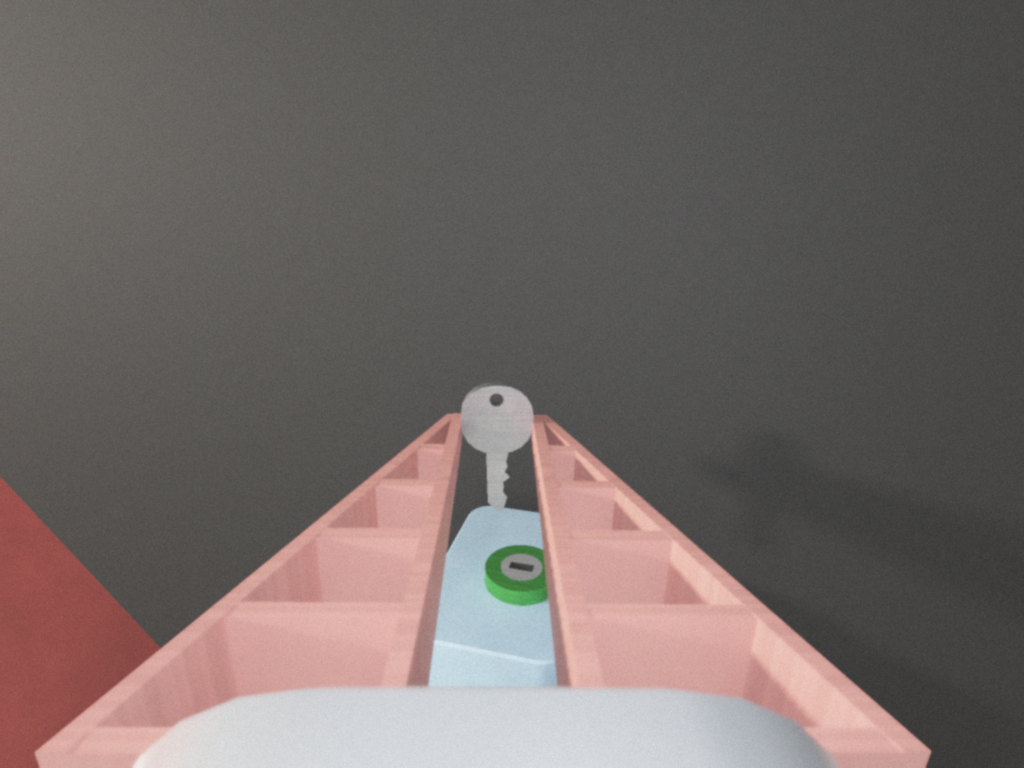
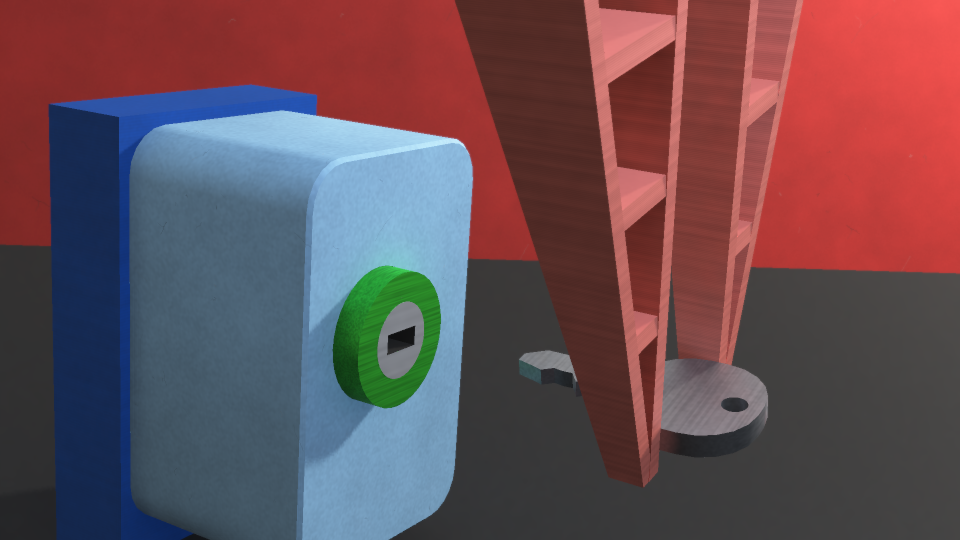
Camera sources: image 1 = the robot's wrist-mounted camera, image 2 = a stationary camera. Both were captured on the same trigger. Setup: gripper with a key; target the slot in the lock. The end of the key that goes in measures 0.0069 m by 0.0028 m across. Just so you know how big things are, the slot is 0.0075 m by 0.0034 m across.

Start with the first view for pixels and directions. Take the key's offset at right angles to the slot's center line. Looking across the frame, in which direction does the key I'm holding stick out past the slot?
To the left.
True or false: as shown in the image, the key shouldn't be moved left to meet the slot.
True
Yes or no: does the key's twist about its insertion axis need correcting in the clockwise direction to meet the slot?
Yes
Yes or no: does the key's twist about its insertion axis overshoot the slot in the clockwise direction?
No
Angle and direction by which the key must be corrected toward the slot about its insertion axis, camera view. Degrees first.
14° clockwise
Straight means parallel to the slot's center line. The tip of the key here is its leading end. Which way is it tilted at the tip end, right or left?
right
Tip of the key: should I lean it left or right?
Left.
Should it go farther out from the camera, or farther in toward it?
Farther in toward the camera, 3.2 mm.
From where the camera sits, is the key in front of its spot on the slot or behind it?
behind
